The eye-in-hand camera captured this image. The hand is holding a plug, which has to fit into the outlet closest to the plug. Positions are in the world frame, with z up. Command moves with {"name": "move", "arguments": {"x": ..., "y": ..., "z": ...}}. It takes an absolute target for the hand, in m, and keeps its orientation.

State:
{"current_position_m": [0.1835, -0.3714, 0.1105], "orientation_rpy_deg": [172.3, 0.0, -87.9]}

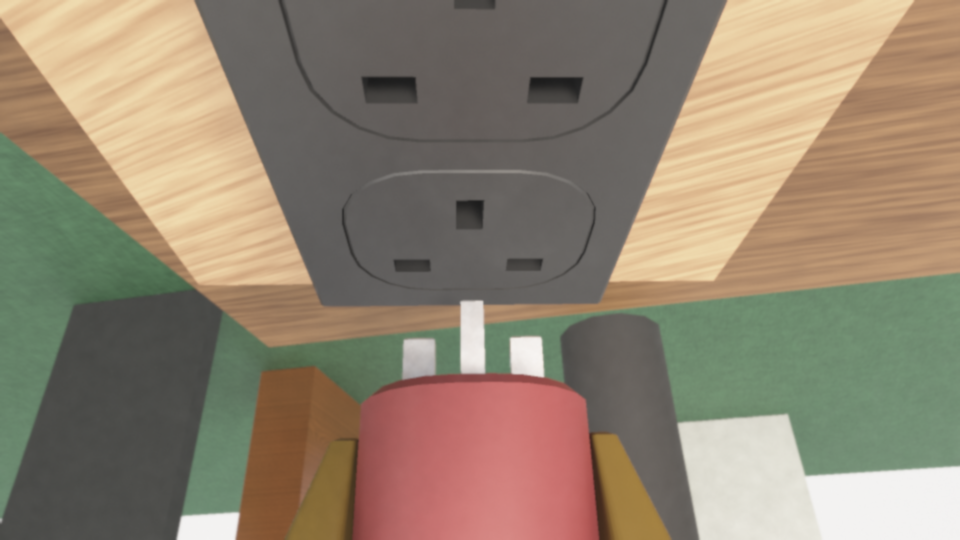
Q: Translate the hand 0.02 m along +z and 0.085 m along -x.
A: {"name": "move", "arguments": {"x": 0.0985, "y": -0.3714, "z": 0.1305}}
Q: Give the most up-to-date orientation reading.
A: [172.3, 0.0, -87.9]
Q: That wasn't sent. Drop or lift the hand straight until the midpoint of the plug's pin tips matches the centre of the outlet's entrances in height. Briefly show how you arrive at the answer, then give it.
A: Now at [0.1835, -0.3714, 0.1105]
Move by [0.0000, 0.0000, -0.0101]
x: 0.1835 + 0.0000 = 0.1835
y: -0.3714 + 0.0000 = -0.3714
z: 0.1105 - 0.0101 = 0.1004
Answer: {"name": "move", "arguments": {"x": 0.1835, "y": -0.3714, "z": 0.1004}}
